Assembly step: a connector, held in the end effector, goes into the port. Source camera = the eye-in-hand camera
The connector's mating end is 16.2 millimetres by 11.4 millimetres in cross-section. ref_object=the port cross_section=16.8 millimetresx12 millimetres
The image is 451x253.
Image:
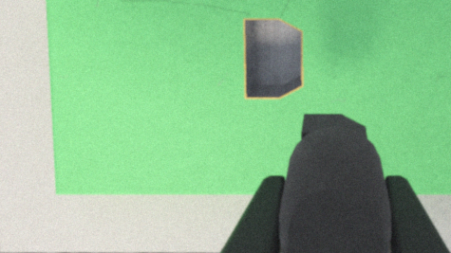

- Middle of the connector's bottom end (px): (334, 156)
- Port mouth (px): (273, 58)
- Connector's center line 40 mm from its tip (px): (335, 232)
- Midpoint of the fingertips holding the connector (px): (335, 185)
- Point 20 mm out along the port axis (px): (266, 75)

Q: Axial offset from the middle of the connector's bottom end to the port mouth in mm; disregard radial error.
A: Can't tell exactly when looking along the axis: probably 23 to 43 mm. A look from the side would settle it.
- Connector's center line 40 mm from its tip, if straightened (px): (334, 231)
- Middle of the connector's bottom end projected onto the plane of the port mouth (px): (334, 122)

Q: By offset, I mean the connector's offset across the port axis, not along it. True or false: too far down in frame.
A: True

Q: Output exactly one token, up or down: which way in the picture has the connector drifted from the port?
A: down

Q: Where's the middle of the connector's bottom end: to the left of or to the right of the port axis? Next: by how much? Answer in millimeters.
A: Right, 13.1 mm

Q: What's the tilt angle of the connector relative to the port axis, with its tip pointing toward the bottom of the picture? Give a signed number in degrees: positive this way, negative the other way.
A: -0.1

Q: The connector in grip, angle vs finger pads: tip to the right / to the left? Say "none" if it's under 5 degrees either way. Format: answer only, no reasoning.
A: none

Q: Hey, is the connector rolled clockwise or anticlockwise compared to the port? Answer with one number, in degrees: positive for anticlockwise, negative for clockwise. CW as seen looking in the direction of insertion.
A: 0.0
